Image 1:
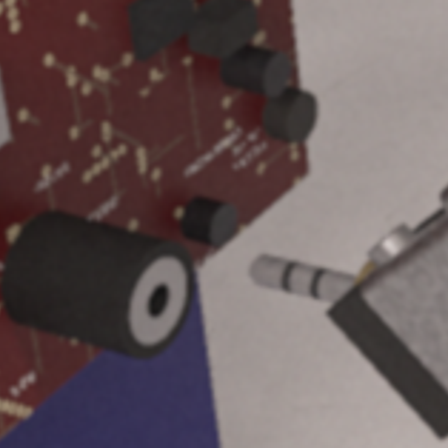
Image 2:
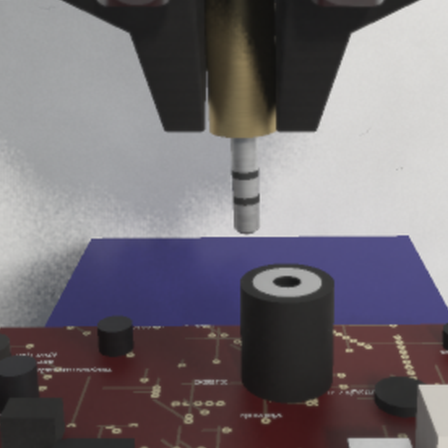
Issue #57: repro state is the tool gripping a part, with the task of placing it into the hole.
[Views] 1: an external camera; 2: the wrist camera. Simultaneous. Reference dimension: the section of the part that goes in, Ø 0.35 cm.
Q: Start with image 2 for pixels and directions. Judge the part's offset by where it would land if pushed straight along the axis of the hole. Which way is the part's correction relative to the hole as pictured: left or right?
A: Right

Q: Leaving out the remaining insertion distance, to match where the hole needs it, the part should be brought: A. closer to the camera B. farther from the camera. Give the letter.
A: B

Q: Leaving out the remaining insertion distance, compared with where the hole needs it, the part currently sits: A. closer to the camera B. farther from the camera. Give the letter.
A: A
